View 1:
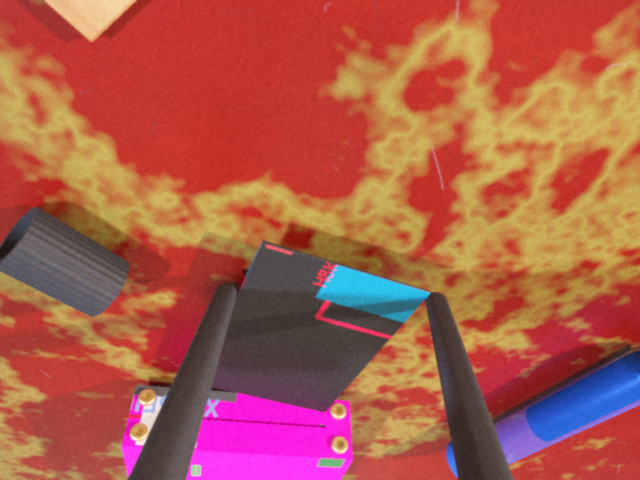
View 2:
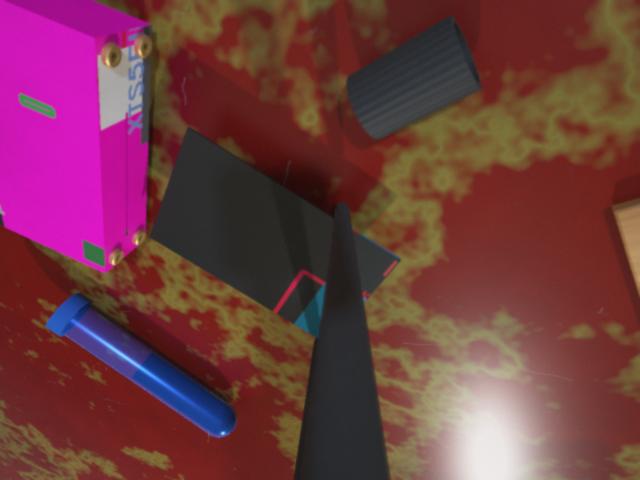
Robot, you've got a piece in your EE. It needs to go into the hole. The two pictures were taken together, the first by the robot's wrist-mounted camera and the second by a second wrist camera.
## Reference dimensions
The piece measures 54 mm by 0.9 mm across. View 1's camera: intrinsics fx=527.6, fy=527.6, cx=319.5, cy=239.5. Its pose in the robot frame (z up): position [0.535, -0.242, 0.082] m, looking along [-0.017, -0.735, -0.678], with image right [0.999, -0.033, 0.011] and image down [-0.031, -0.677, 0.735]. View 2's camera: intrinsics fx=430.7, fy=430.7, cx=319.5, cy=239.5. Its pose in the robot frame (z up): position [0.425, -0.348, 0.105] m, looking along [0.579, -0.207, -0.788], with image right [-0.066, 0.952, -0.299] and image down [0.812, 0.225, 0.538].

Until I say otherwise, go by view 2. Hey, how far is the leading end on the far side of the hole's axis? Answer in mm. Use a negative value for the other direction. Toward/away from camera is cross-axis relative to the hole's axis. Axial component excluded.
1.9

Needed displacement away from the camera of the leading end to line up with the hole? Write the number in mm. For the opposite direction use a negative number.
-1.9

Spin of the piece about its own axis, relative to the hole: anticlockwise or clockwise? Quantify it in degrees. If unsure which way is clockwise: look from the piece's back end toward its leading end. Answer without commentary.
3° clockwise

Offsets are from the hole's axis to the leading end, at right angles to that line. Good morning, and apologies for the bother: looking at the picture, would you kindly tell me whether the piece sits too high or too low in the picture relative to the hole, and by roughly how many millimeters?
Too high, by 3.6 mm

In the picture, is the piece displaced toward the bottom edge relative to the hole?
No

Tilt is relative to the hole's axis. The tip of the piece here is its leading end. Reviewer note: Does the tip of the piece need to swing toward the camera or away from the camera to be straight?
The tip needs to swing 8° away from the camera.

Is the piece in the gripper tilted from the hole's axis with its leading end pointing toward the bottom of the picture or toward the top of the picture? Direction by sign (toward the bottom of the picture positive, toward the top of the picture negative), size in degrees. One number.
-8

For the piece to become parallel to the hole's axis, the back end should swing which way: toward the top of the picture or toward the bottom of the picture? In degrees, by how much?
8° up
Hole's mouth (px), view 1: (261, 421)
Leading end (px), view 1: (262, 397)
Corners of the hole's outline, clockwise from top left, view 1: (198, 416), (323, 424), (323, 427), (197, 419)
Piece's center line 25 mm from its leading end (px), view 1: (282, 367)
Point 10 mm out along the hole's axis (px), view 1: (264, 411)
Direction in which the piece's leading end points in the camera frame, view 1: [-0.37, 0.65, 0.67]
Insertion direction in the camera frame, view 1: [-0.19, 0.67, 0.72]
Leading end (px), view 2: (167, 187)
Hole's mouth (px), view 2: (127, 180)
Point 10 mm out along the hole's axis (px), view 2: (150, 190)
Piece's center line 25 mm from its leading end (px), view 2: (224, 222)
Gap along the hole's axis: 14.2 mm
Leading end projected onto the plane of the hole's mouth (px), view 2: (133, 172)
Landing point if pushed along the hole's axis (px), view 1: (258, 413)
